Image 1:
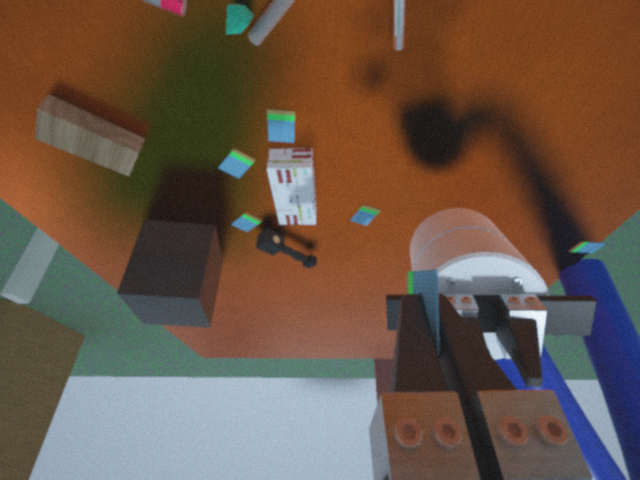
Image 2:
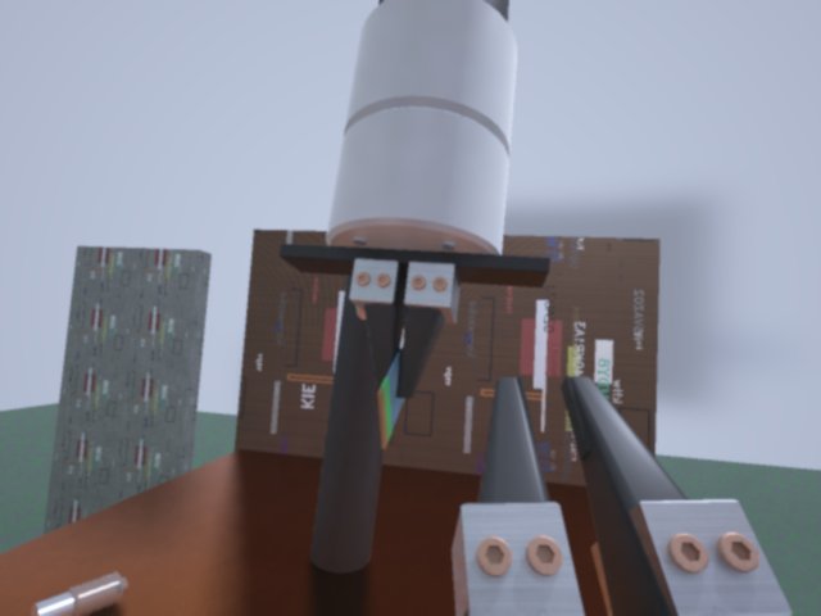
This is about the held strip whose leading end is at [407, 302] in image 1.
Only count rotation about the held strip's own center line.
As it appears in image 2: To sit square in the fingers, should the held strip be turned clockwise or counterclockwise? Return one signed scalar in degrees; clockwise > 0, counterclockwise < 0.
+2
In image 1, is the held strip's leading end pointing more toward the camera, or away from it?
away
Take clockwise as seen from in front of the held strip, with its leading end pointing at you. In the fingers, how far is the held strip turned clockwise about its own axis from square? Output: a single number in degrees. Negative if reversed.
-2
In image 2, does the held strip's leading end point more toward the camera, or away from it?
toward
